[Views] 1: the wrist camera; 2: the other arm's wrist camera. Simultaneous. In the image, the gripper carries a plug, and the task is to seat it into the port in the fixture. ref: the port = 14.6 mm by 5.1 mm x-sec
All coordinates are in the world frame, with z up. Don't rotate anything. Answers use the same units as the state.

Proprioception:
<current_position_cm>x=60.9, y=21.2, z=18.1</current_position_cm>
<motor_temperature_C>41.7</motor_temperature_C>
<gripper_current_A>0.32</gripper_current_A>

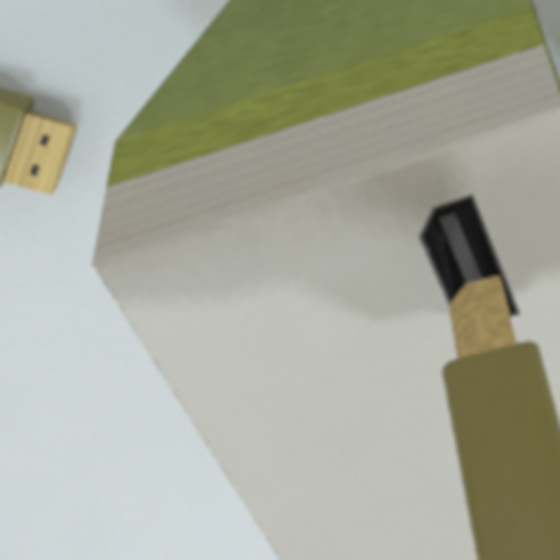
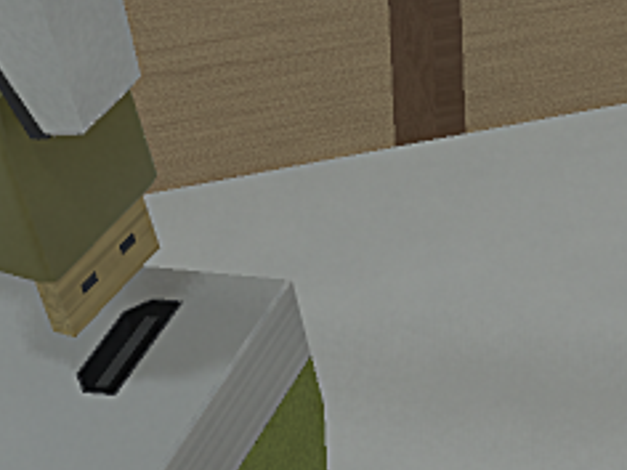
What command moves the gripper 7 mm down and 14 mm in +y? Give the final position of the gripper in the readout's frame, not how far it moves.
x=60.9, y=22.6, z=17.4
